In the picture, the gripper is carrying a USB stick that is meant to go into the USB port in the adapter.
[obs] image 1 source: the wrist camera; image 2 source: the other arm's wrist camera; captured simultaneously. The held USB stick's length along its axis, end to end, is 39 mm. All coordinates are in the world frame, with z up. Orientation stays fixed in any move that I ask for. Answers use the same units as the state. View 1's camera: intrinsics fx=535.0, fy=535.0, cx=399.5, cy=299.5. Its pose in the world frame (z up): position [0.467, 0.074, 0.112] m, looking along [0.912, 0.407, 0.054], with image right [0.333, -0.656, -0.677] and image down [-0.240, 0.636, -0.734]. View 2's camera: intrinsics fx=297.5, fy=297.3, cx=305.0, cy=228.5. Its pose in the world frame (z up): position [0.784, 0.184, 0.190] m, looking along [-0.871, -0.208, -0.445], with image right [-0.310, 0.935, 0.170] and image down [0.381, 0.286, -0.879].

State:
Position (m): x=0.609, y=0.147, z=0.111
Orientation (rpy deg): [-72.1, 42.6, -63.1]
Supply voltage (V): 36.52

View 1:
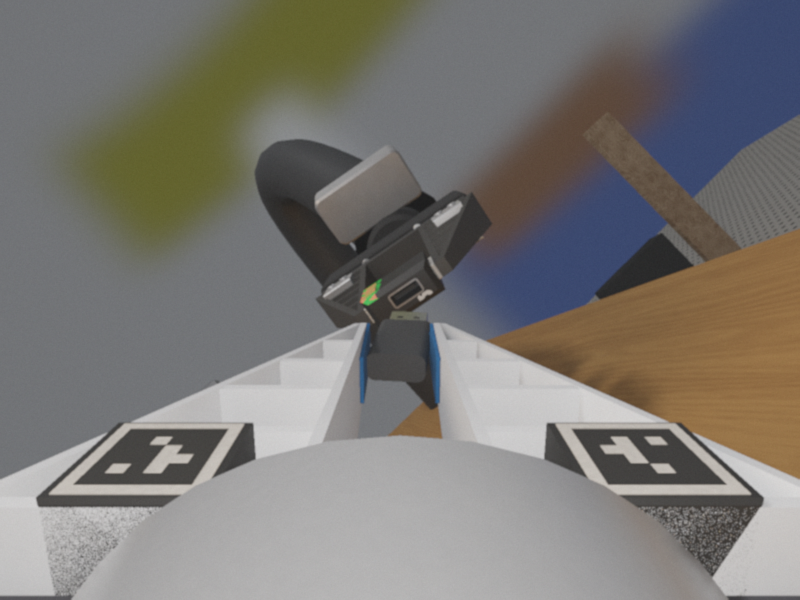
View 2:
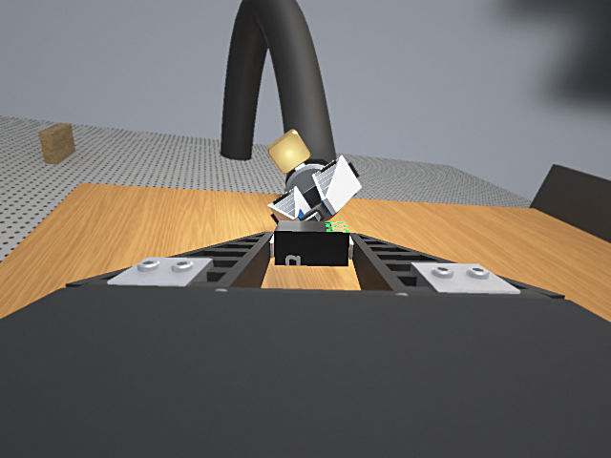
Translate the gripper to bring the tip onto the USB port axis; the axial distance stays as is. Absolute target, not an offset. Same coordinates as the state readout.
x=0.609, y=0.147, z=0.113

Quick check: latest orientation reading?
[-72.1, 42.6, -63.1]
